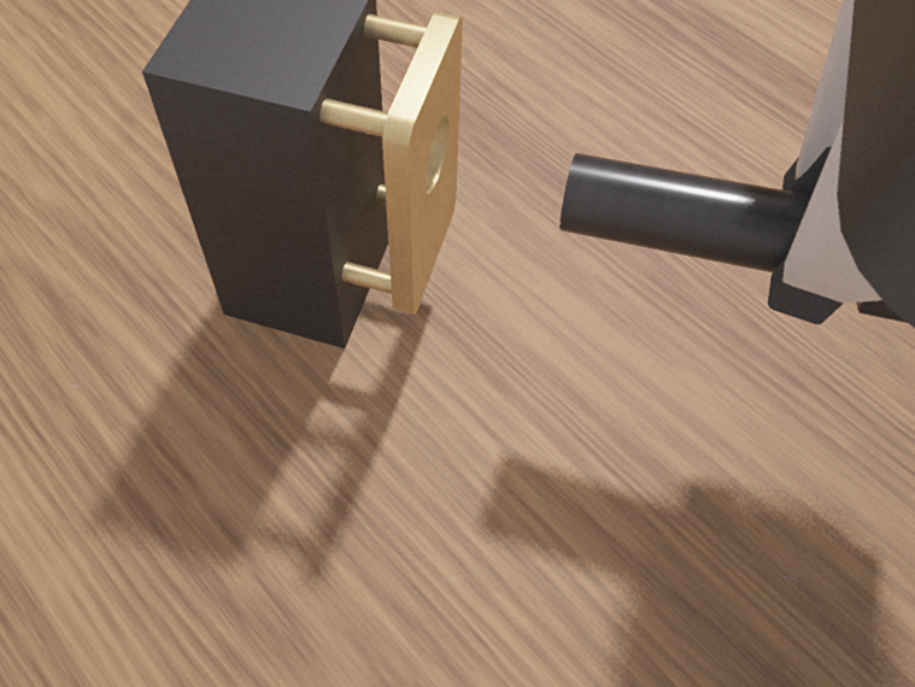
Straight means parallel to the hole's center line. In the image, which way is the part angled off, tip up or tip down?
Tip down
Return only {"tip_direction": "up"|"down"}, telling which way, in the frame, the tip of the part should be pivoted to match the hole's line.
{"tip_direction": "up"}
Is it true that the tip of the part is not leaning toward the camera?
Yes
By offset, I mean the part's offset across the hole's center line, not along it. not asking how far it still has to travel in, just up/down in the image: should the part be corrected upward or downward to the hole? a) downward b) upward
b
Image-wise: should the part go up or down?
Up
